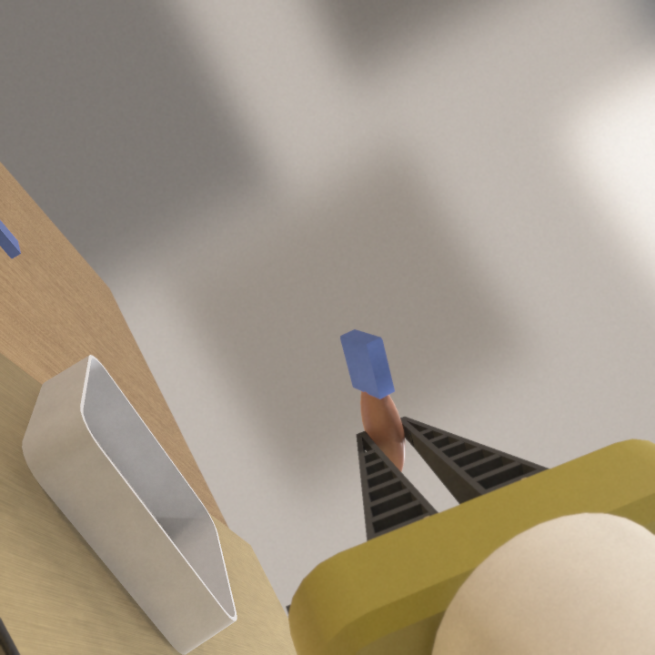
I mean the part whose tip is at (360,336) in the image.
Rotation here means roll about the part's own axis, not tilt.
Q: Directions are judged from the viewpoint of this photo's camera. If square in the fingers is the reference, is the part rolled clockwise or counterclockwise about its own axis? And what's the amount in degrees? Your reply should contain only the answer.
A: Counterclockwise, 16 deg
